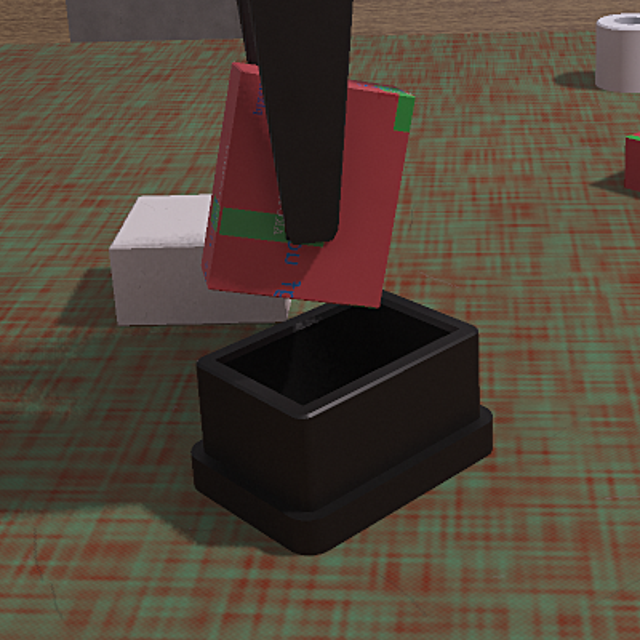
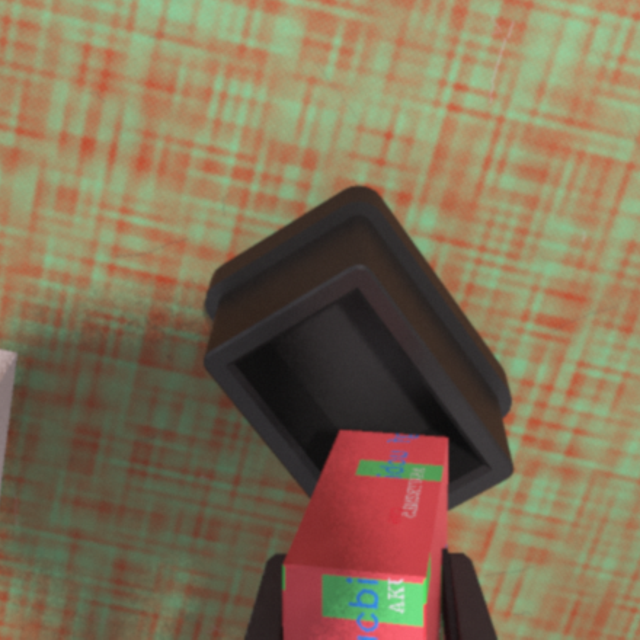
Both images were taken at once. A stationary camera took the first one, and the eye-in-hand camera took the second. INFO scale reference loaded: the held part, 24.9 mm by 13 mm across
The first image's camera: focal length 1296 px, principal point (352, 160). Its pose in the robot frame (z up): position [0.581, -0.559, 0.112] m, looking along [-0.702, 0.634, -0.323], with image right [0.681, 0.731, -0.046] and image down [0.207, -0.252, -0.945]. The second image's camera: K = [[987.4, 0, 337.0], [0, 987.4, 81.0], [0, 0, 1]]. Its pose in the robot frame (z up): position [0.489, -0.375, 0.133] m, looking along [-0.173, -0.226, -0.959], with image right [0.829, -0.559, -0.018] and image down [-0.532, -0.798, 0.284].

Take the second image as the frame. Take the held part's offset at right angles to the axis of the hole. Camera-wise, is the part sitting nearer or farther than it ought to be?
farther
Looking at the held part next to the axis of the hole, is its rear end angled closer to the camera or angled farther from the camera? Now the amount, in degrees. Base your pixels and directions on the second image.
14° closer
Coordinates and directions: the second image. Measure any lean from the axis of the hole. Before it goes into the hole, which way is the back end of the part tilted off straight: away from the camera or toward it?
The back end is tilted 14° toward the camera.
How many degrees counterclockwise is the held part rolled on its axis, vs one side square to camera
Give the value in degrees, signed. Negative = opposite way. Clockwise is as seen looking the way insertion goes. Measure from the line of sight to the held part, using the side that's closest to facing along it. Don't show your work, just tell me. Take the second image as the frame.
12
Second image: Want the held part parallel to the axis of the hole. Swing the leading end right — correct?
No
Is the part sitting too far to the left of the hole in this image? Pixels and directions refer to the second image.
No
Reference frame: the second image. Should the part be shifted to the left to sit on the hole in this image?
Yes
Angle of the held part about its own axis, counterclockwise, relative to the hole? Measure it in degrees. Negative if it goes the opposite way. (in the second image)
-33
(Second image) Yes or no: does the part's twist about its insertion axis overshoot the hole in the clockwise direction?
Yes
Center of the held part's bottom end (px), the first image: (288, 287)
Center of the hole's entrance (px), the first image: (339, 343)
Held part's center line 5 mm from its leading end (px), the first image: (293, 254)
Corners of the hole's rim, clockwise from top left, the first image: (221, 359), (369, 294), (453, 328), (303, 402)
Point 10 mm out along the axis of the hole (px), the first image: (336, 284)
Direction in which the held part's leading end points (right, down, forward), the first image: [-0.16, 0.98, 0.13]
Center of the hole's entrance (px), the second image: (360, 418)
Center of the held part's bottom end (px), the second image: (393, 533)
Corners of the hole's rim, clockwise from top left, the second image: (233, 367), (355, 294), (484, 468), (365, 533)
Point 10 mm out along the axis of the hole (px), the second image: (361, 469)
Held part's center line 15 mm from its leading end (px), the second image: (377, 604)
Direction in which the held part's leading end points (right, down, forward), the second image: [0.17, -0.05, 0.98]
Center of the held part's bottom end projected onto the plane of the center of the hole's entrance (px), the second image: (390, 468)
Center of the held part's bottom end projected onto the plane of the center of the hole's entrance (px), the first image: (293, 361)
